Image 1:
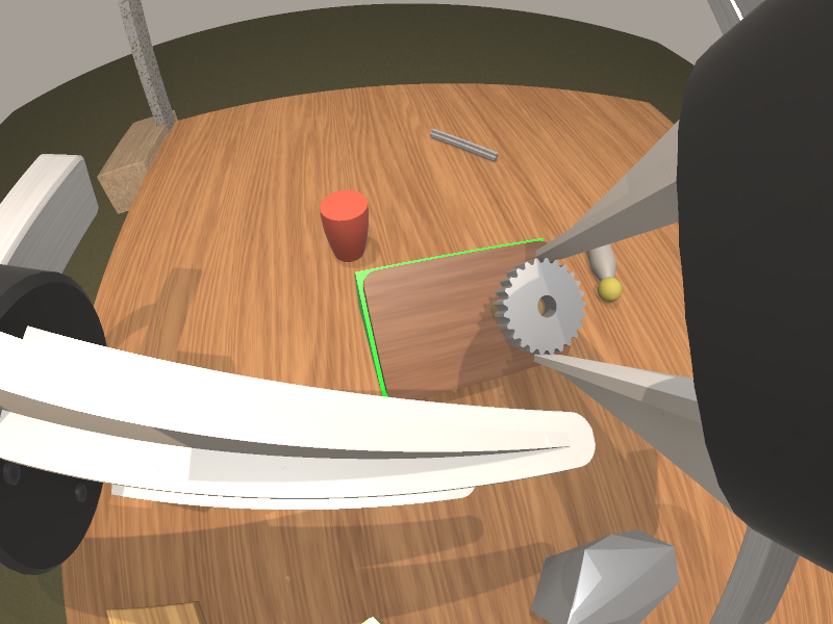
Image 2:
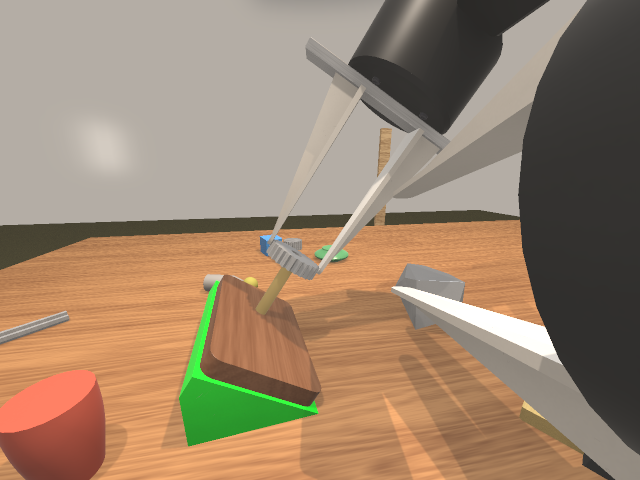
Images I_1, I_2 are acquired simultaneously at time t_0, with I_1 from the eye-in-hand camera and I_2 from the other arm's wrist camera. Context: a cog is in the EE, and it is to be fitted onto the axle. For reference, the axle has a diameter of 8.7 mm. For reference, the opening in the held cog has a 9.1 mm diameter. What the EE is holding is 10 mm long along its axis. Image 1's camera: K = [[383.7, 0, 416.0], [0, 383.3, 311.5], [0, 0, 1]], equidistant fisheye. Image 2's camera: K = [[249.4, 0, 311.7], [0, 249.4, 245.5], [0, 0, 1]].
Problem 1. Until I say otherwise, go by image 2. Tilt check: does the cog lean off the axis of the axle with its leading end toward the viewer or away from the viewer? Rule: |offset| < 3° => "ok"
ok
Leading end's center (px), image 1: (535,307)
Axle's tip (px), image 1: (534,307)
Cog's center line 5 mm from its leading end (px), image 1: (541,306)
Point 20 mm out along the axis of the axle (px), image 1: (558,305)
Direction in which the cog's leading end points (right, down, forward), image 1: [-0.19, 0.02, 0.98]
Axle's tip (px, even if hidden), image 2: (288,266)
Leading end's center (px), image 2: (289,264)
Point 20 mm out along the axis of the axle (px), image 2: (303,243)
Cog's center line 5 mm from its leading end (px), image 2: (293,259)
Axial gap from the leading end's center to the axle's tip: 1.5 mm
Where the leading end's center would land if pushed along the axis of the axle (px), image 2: (288,266)
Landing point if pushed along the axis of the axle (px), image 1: (534,307)
